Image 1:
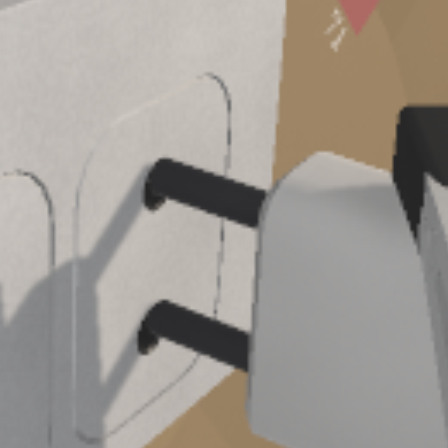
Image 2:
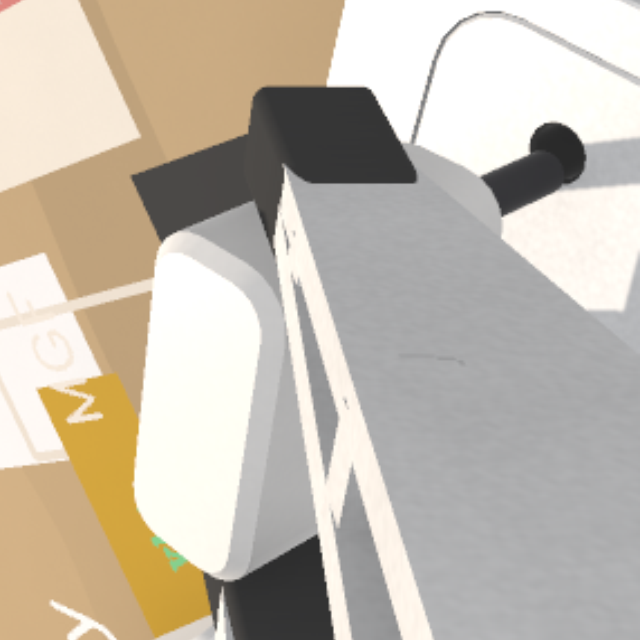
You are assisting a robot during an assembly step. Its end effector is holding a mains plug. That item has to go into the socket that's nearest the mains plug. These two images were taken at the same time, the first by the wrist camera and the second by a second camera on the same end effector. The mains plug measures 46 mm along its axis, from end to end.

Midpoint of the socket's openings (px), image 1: (154,259)
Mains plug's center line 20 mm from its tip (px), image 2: (394,318)

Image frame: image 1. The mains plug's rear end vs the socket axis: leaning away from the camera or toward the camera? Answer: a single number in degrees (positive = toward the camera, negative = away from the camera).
1
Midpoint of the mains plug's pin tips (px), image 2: (525,253)
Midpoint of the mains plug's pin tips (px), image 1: (156,247)
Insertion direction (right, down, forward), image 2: [0.83, -0.34, 0.45]
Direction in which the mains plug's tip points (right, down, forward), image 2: [0.81, -0.33, 0.48]

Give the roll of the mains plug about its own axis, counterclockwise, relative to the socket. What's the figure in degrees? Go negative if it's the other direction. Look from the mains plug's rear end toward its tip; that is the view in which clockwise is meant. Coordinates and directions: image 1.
5

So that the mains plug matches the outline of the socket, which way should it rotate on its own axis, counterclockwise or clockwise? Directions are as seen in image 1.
Clockwise

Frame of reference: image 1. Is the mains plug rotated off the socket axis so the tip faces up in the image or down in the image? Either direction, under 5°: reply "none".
none

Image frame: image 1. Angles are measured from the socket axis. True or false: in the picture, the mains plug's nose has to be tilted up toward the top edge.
False
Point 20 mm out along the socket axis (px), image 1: (307,310)
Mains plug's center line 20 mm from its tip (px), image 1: (307,304)
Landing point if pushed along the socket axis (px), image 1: (152,246)
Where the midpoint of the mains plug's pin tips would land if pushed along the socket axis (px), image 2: (528,252)

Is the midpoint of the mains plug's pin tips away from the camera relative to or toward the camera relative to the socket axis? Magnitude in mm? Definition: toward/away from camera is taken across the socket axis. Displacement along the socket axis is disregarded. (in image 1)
1.6 mm toward

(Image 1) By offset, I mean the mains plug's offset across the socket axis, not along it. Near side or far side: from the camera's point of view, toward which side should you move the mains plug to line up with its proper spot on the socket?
Far side
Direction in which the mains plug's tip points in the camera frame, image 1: [-0.81, -0.33, 0.48]
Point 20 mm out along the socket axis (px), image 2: (392,298)
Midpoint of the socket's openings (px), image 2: (529,233)

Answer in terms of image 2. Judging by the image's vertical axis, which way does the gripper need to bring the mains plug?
Up
